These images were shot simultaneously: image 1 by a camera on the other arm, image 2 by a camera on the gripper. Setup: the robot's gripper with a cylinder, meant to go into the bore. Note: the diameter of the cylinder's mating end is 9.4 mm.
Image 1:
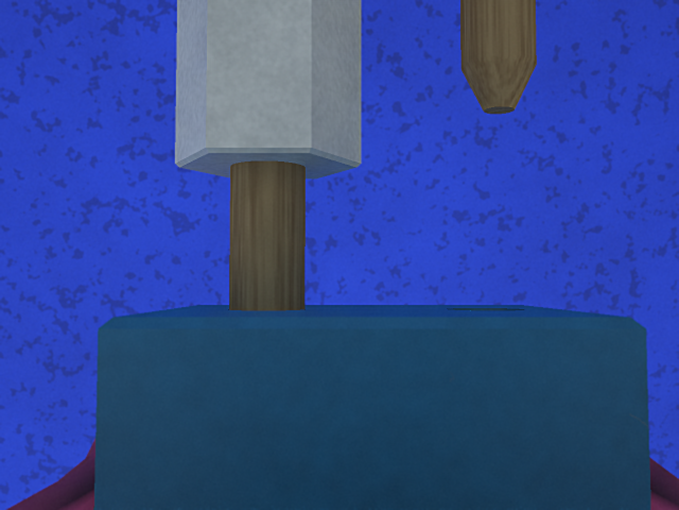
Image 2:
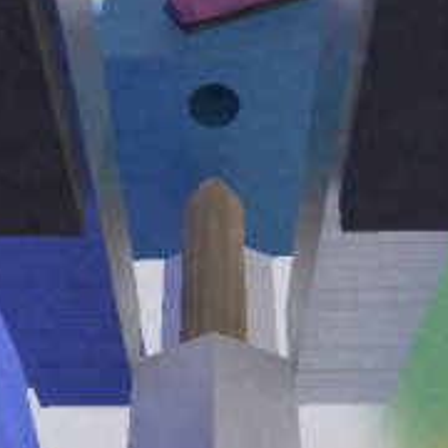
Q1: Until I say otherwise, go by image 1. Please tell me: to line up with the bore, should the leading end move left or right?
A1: Left
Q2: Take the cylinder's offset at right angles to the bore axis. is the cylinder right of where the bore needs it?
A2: yes
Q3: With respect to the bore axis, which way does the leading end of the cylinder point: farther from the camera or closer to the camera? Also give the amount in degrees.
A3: 0.0 degrees
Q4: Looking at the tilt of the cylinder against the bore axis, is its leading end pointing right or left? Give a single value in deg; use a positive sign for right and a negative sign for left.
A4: 0.0
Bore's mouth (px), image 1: x=485, y=309
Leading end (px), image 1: x=499, y=110
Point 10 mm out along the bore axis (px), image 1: x=484, y=228
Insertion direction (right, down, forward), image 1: [0.00, 1.00, -0.06]
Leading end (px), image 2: x=212, y=186
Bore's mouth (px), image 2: x=213, y=106
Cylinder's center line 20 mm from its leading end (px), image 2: x=213, y=276
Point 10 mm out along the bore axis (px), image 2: x=214, y=140
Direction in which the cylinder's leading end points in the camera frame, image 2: [0.01, -0.76, 0.65]
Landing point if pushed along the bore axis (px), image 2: x=212, y=96
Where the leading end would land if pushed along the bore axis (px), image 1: x=501, y=309
